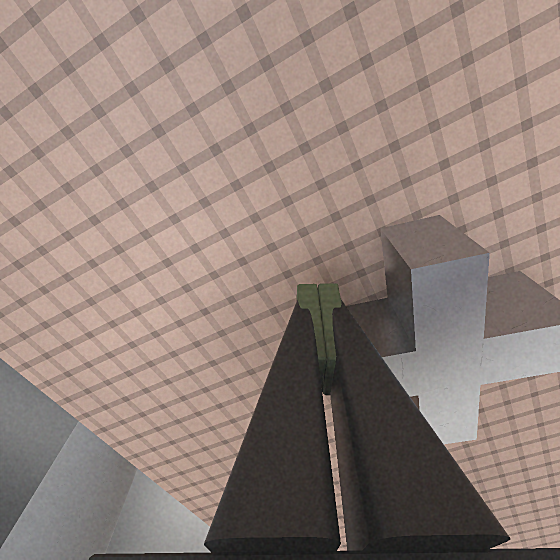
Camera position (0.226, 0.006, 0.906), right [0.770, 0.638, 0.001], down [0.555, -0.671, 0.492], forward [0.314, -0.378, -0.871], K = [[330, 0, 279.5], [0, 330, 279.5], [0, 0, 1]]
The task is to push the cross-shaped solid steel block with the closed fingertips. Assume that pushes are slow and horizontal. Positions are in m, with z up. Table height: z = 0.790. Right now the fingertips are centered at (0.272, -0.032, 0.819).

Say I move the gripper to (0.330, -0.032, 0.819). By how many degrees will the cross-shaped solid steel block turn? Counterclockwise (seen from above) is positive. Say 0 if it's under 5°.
35

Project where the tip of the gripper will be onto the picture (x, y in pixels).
(429, 386)

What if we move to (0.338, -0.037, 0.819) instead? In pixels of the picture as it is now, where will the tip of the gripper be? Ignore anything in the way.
(432, 402)

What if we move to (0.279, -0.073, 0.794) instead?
(256, 340)

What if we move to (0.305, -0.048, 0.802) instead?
(343, 349)

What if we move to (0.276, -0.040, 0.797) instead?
(302, 292)

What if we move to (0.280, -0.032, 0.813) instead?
(330, 306)

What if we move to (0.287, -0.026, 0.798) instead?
(350, 284)

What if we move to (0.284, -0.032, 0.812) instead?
(338, 310)
